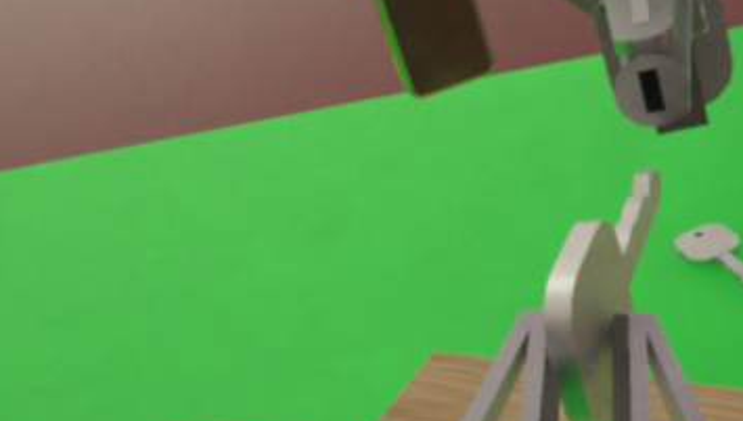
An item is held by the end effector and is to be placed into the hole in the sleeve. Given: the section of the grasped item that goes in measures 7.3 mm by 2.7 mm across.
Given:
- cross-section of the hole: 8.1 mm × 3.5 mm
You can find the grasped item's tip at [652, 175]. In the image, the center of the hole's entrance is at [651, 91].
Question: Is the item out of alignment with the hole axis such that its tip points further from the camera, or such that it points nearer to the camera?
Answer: Nearer
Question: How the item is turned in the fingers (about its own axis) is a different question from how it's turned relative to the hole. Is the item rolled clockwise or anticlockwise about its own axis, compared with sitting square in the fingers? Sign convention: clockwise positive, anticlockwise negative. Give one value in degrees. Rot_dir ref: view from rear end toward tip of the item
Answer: -14
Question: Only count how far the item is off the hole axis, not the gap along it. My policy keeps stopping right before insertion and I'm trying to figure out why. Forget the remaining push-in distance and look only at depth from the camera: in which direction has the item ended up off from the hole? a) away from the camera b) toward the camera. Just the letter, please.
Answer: a
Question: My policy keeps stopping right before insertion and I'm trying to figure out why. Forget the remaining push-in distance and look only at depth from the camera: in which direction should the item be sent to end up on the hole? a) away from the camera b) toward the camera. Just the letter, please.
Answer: b
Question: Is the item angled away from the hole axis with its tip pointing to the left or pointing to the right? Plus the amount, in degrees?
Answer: Right, 13°
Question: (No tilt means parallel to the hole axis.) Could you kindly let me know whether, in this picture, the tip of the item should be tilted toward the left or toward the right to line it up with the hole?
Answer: The tip should be tilted toward the left.
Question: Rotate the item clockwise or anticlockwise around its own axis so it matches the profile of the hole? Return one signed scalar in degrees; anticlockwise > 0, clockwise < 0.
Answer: 2
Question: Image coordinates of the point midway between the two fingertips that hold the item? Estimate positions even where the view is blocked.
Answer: [588, 322]
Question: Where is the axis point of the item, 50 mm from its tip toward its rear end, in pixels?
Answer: [580, 360]
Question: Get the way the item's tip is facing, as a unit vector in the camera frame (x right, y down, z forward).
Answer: [0.22, -0.49, 0.84]
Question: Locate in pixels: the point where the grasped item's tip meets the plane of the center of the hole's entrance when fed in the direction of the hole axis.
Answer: [651, 160]
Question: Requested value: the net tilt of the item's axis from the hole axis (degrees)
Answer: 14°
